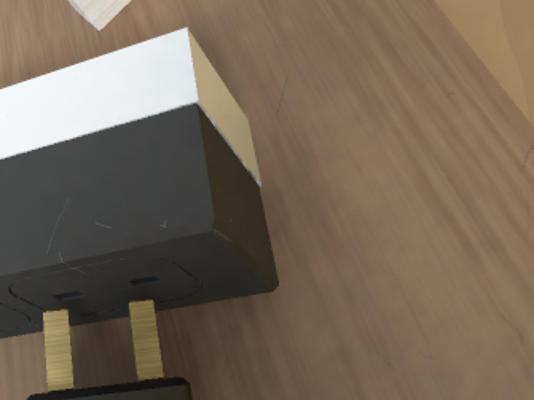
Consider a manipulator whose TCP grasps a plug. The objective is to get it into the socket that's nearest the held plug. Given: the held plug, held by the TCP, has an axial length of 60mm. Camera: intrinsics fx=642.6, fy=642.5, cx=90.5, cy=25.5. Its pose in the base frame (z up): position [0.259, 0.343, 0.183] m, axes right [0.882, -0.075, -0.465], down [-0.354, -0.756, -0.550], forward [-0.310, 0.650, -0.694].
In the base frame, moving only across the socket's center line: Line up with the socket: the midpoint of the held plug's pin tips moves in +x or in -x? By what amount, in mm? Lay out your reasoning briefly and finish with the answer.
Move right ≈ 2.2 mm, along [0.89, -0.05, -0.44]
Move away from the camera ≈ -2.8 mm, along [-0.44, 0.02, -0.90]
x: 2.2 × 0.89 + -2.8 × -0.44 = 3.2 mm
So: 3.2 mm +x

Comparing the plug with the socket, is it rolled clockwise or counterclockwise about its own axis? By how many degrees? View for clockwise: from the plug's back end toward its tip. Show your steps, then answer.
Across its tip, its midline runs from (43, 310) to (152, 298)
Matched to the socket, that would run from (50, 311) to (148, 296)
So it's rolled about 28° clockwise
So: 28° clockwise

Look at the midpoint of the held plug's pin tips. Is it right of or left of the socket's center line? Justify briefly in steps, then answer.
Tip at (97, 304), socket at (105, 289)
Gap along the axis ≈ 2.9 mm
Pushed straight in, it lands at (97, 292)
Its miss has a component of 8.5 px left
Scale that way ≈ 3.85 px/mm
Offset = 8.5 / 3.85 = 2.2 mm
So: left

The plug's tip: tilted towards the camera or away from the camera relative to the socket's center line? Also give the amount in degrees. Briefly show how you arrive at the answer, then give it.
Tip at (97, 304)
10 mm back along its center line: (102, 347)
If it were straight, that would be at (99, 346)
The difference has a component of 2.0 px away from the camera
At about 0.98 px/mm, that's 2.0 / 0.98 = 2.0 mm
Its back end leans asin(2.0 / 10) = 12° that way, so its tip points towards the camera
So: 12° towards

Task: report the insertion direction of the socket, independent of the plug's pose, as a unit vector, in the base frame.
[0.05, 1.00, 0.00]

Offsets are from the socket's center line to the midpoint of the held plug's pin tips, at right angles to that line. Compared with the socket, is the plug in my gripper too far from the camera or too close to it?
It's too far from the camera.

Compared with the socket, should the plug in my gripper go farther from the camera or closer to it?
It should go closer to the camera.

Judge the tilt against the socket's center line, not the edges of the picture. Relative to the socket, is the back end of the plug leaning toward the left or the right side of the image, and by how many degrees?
Toward the right side, 4 degrees

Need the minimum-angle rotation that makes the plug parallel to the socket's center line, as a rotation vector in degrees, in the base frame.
[-13, 1, 2]
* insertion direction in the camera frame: [-0.03, -0.77, 0.63]
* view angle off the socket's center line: 73°
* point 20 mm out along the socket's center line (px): (109, 375)
